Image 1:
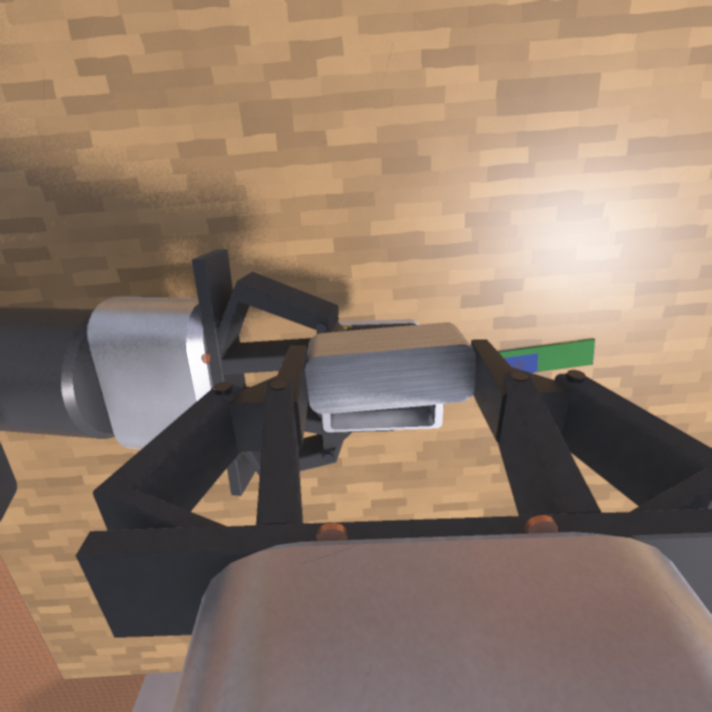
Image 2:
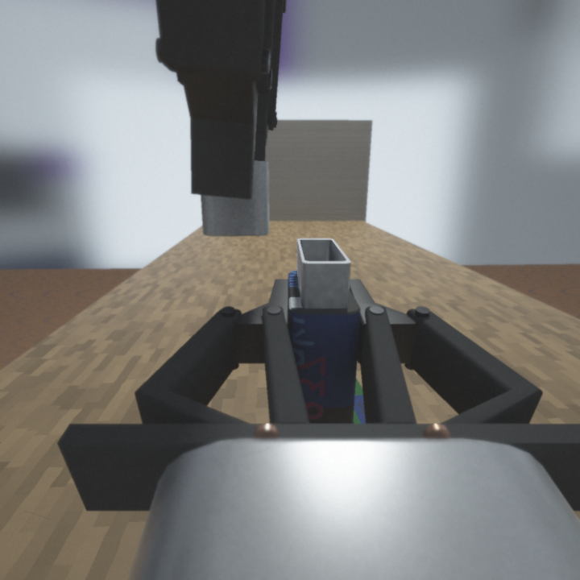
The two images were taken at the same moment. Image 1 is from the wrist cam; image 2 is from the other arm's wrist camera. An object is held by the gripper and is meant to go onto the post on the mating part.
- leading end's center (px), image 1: (384,354)
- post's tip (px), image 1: (382,413)
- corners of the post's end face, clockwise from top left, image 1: (321,398), (443,394), (441,428), (323,432)
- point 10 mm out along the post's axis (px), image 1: (384,426)
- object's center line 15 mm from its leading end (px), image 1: (389,371)
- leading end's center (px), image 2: (240,225)
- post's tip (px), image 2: (320,248)
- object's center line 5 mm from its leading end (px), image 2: (240,211)
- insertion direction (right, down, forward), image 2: [0.00, 0.95, 0.31]
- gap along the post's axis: 8.5 mm
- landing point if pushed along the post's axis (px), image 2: (241,248)
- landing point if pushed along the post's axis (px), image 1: (382,345)
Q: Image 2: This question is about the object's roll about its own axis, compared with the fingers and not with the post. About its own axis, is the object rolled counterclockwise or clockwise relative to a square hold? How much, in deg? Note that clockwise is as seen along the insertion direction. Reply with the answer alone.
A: 3 deg counterclockwise
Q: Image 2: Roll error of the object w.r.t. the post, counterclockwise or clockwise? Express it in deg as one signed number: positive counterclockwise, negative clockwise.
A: 3
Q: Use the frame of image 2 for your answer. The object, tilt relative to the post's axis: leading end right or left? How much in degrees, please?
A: 0 deg
